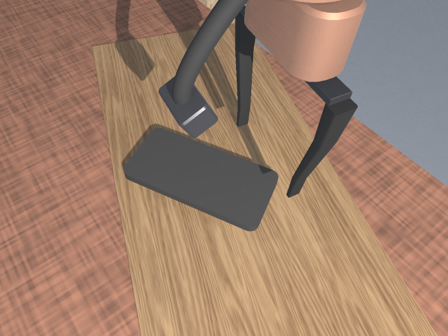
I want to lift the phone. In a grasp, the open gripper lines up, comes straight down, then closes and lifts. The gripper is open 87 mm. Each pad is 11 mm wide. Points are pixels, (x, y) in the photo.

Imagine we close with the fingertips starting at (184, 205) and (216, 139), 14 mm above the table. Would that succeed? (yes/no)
no
